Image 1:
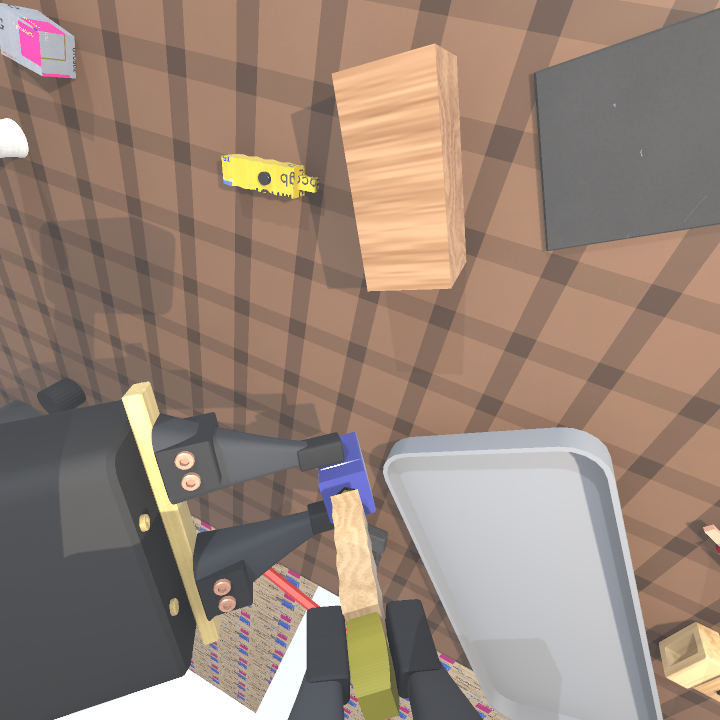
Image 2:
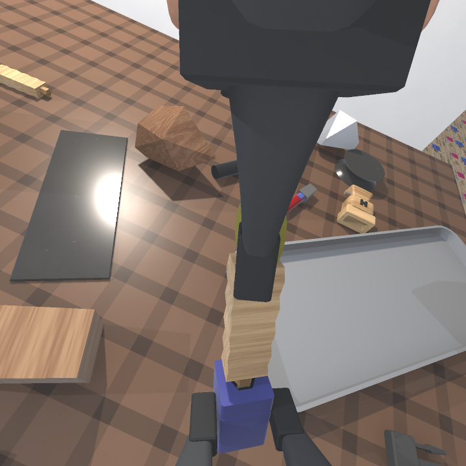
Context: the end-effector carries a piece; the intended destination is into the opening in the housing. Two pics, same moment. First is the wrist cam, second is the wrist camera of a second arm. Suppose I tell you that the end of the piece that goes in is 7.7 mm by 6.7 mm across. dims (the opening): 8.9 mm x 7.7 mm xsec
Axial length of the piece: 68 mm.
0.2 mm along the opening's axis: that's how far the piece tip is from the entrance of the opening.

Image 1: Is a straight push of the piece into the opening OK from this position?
Yes. It's lined up and straight, so slide it straight in.

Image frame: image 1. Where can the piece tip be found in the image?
(347, 498)

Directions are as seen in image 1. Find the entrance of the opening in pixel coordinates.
(347, 497)

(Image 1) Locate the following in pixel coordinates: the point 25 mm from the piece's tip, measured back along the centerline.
(355, 549)

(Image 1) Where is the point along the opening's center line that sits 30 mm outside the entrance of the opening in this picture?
(357, 561)

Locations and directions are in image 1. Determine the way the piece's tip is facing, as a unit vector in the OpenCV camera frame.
[-0.11, -0.30, 0.95]

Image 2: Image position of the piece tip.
(242, 378)

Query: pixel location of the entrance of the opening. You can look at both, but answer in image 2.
(242, 378)

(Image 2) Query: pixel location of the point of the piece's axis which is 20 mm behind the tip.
(247, 338)

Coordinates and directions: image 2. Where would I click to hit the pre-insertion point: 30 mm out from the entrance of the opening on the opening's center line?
(249, 316)

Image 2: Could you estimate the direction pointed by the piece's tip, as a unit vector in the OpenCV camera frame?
[-0.06, 0.90, 0.43]

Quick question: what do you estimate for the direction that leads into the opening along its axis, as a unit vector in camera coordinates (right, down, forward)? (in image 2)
[-0.06, 0.90, 0.43]

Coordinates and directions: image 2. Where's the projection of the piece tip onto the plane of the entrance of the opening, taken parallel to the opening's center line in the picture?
(242, 378)

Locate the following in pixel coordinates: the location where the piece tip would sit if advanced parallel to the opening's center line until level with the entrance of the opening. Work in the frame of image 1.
(347, 497)
